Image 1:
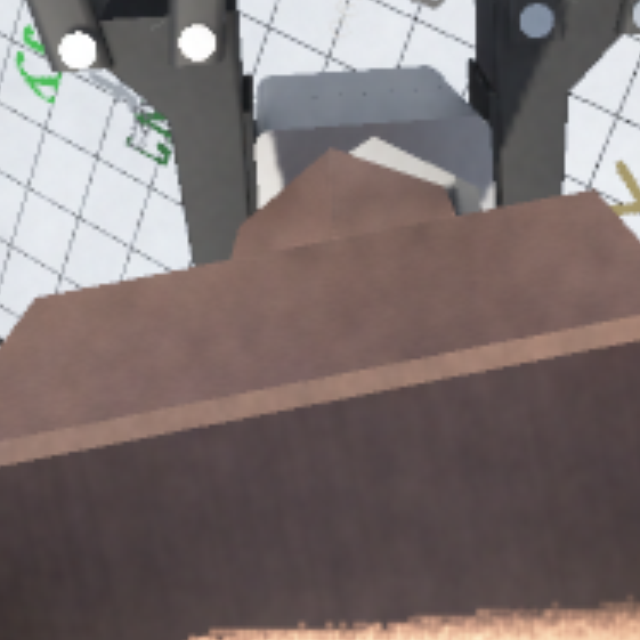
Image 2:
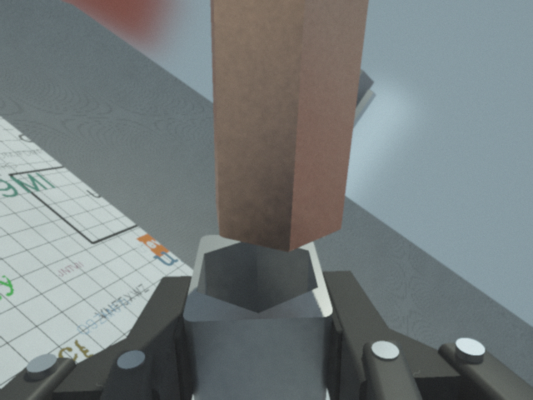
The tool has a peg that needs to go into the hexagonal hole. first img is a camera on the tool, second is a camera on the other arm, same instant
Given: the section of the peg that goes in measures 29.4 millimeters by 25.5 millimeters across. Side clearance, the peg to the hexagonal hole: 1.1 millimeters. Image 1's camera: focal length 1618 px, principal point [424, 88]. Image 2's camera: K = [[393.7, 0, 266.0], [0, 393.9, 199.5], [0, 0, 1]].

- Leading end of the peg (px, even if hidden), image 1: [353, 262]
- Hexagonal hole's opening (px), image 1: [380, 255]
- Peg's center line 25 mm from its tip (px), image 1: [356, 315]
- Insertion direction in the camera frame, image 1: [-0.10, -0.12, 0.99]
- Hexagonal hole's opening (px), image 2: [257, 269]
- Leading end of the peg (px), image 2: [275, 219]
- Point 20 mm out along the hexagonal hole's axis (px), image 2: [255, 194]
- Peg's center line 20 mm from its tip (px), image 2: [278, 131]
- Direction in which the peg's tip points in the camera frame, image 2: [-0.03, 0.91, 0.41]
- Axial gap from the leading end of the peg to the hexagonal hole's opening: 15.1 mm
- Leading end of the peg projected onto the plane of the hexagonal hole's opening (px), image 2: [275, 275]
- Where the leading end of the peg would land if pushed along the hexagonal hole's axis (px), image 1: [347, 236]
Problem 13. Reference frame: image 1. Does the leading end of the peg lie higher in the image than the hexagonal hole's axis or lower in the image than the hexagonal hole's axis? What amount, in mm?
2.6 mm higher
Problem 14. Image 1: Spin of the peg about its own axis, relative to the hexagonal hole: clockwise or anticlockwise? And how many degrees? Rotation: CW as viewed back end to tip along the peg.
7° anticlockwise
